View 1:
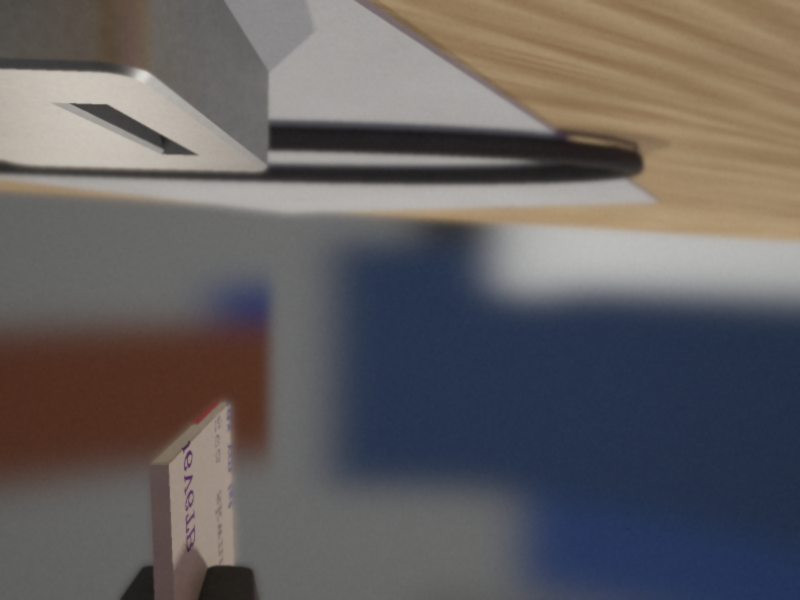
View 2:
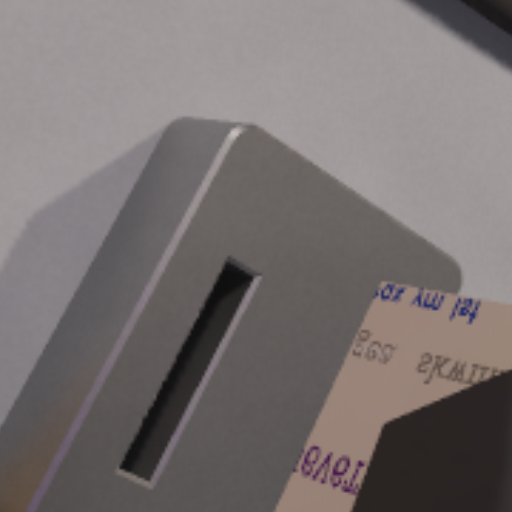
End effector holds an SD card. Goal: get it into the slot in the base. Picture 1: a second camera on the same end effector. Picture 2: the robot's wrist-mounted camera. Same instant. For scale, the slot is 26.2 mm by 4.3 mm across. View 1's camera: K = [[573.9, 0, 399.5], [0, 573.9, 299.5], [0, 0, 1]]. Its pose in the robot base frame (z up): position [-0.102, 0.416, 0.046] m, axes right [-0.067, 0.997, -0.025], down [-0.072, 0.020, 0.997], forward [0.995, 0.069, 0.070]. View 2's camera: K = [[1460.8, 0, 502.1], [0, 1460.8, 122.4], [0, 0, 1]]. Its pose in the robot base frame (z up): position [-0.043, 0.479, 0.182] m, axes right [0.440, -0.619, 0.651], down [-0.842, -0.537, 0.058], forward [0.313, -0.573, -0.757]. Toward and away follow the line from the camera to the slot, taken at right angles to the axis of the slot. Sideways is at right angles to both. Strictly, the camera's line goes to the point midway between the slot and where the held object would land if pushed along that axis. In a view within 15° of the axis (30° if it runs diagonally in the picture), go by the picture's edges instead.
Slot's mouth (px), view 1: (139, 134)
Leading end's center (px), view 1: (196, 426)
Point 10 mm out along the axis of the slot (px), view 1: (140, 218)
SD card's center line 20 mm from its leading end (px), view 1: (201, 576)
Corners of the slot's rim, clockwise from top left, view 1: (58, 104), (104, 105), (194, 154), (164, 154)
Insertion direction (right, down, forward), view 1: [0.02, -1.00, -0.07]
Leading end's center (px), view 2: (335, 399)
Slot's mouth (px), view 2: (191, 370)
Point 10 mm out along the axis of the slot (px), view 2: (235, 387)
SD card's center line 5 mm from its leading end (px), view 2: (365, 408)
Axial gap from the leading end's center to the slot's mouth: 35.9 mm
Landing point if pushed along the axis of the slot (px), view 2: (157, 335)
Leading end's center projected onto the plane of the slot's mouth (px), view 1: (196, 138)
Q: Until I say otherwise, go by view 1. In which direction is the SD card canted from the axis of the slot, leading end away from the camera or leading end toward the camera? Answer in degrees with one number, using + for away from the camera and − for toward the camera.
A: -1
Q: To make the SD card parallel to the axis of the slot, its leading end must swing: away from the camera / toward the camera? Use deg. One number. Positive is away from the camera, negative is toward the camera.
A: 1
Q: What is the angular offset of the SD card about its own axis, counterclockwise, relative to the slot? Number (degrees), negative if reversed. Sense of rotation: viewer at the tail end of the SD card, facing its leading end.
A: 0
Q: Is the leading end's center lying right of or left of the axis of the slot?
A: Right
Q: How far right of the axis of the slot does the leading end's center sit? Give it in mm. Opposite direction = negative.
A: 6.3
